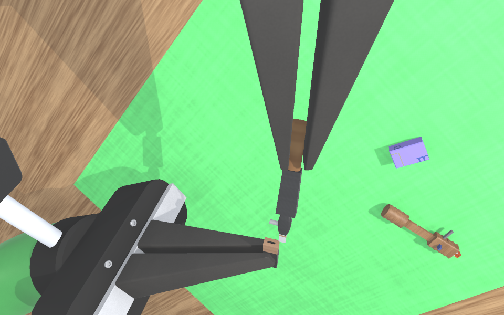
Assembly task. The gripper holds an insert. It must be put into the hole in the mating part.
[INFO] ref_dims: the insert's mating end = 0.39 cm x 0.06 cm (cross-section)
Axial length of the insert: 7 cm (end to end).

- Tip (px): (281, 242)
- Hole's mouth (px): (271, 242)
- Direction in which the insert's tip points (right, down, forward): [-0.07, 0.88, 0.46]
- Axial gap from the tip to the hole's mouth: 1.5 mm
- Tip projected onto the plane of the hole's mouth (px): (281, 243)
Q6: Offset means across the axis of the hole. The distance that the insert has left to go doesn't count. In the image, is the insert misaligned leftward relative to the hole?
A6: No
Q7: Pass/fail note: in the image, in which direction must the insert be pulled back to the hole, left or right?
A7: Left
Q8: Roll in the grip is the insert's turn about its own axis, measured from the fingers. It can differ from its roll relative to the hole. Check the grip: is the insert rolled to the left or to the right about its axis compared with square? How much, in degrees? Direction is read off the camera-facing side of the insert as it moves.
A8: Unclear from this view: somewhere between 28° left and 9° right. I'd look again from closer, or from another side.
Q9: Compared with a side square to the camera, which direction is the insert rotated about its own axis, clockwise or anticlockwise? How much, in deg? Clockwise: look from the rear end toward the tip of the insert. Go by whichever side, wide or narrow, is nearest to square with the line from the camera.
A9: Hard to tell from this view: somewhere between 19° clockwise and 17° anticlockwise. I'd look again from closer, or from another side.
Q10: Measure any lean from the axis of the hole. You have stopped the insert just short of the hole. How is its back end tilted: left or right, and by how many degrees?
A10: Right, 3°
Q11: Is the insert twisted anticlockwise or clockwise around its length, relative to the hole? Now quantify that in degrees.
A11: Hard to tell from this view: probably between 27° clockwise and 10° anticlockwise. I'd look again from closer, or from another side.
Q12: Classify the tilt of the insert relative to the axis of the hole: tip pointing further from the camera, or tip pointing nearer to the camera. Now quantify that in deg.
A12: Nearer, 19°
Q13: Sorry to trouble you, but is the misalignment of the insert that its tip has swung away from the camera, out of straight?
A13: No
